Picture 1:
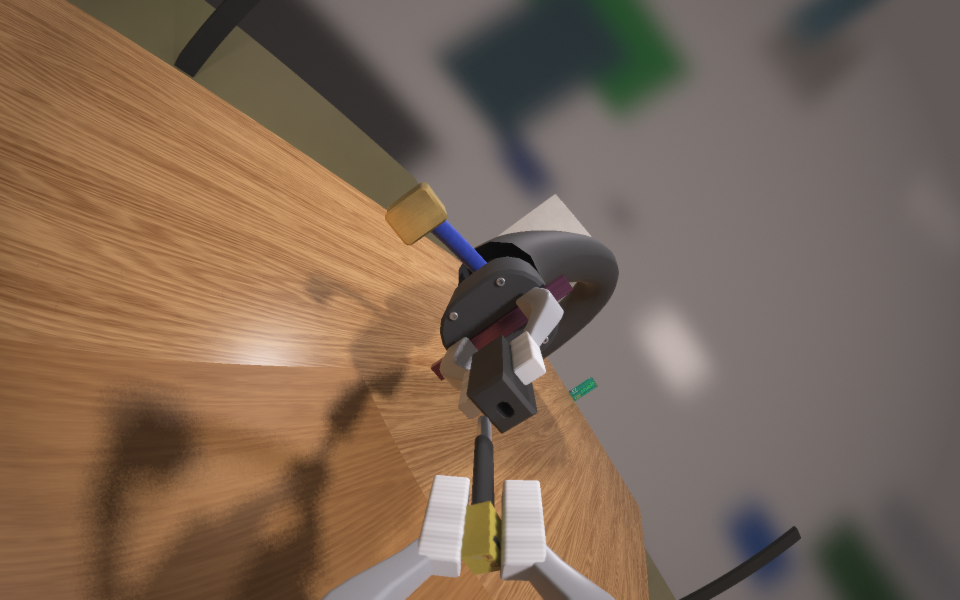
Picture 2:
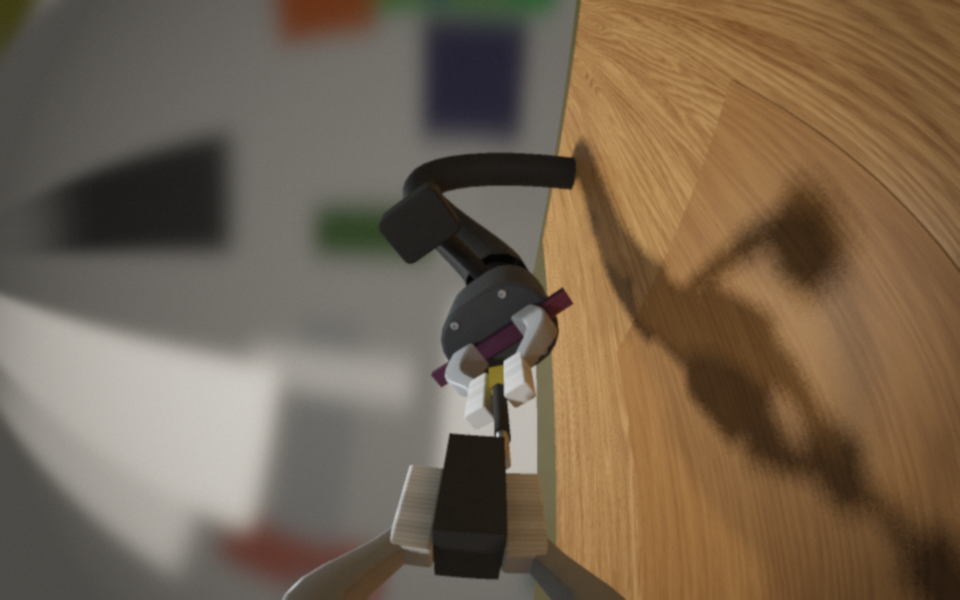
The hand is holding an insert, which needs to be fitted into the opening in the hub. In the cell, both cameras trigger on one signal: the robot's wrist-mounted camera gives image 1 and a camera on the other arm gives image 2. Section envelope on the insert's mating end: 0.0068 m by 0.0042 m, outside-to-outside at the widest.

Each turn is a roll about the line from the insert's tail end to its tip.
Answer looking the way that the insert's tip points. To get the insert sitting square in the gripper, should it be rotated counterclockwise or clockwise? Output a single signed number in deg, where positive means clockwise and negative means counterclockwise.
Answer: 23
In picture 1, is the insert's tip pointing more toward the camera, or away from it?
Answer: away
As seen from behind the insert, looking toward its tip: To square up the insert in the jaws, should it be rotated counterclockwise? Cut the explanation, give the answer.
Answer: no
